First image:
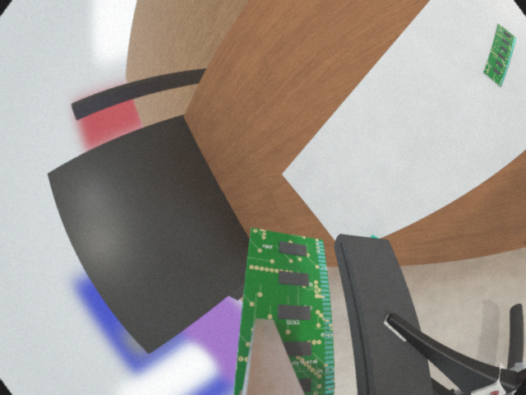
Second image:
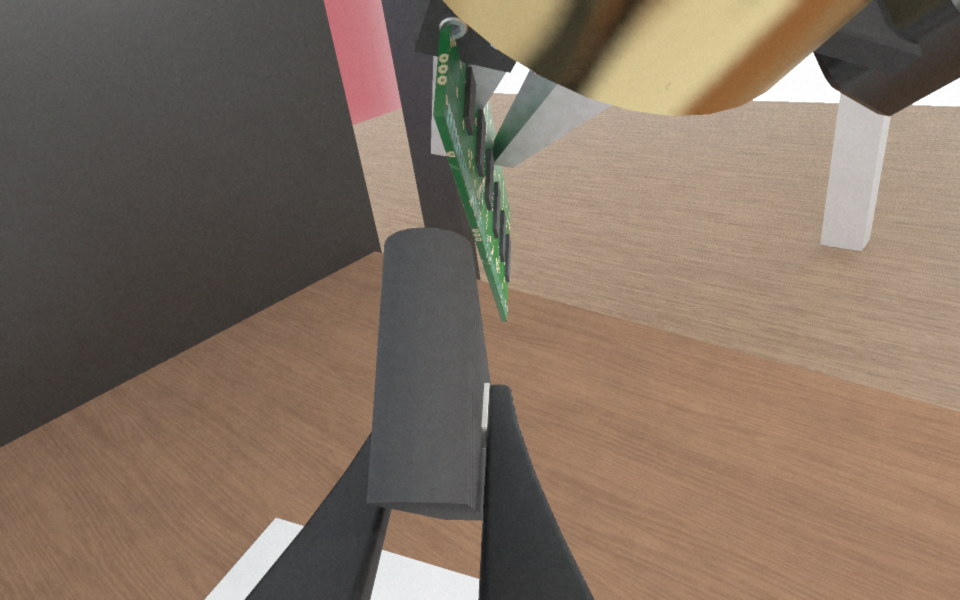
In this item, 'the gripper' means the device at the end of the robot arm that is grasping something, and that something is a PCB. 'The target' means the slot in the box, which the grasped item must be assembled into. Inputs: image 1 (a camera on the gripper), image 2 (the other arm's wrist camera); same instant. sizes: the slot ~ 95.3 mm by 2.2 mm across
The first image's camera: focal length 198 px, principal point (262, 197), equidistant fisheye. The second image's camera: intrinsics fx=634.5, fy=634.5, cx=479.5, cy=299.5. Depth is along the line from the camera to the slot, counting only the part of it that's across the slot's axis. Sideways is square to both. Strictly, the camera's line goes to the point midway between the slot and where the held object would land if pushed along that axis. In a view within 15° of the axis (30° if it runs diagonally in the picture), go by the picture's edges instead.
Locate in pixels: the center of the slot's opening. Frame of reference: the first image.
(359, 325)
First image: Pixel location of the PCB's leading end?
(332, 340)
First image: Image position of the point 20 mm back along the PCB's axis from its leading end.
(282, 342)
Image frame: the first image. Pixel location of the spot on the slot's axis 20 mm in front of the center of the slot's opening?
(319, 328)
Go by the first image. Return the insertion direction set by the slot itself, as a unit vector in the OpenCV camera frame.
[0.98, 0.18, 0.10]
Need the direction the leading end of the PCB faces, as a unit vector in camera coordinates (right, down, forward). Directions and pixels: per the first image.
[0.97, 0.20, 0.12]
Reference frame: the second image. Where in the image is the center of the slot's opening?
(461, 338)
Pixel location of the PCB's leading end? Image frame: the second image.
(482, 252)
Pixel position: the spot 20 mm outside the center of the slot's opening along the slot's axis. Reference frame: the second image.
(463, 253)
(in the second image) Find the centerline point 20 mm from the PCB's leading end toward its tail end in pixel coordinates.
(485, 171)
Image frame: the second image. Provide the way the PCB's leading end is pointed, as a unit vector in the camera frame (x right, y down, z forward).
[-0.04, 0.94, -0.34]
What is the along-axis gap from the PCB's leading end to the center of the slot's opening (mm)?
17.2
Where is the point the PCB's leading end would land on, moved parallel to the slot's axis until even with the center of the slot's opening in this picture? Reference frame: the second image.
(481, 328)
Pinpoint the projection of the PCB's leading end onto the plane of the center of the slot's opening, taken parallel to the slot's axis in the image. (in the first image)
(367, 335)
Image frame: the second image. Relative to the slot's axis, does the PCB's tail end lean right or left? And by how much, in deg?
2 degrees right
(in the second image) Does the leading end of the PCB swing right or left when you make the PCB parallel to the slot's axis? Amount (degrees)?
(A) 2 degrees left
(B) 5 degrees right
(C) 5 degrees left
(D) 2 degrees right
D
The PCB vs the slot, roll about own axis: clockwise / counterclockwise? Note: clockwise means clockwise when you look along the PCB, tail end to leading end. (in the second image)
Clockwise
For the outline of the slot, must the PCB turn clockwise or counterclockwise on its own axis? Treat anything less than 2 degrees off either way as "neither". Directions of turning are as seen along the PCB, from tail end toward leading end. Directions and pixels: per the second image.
Counterclockwise
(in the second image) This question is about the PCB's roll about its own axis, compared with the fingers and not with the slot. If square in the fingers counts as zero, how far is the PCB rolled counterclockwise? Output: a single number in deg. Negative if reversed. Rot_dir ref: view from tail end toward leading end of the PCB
-26
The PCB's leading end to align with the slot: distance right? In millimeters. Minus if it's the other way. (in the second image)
-4.1
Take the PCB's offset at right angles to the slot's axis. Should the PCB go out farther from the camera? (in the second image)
Yes
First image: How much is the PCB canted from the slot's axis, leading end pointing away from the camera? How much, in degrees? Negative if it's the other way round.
2
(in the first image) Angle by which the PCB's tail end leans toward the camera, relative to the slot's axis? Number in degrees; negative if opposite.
2
